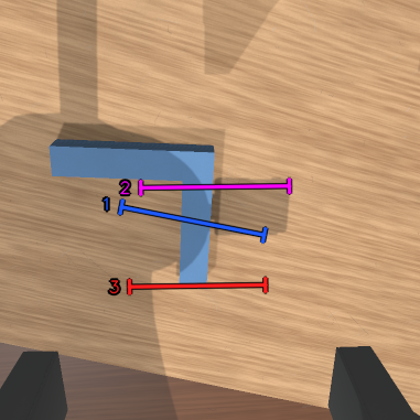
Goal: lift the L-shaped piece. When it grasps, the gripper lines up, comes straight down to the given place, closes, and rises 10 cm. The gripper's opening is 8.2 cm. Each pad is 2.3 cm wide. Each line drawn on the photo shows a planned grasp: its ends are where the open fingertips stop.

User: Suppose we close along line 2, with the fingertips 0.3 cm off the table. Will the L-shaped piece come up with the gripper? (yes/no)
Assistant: no
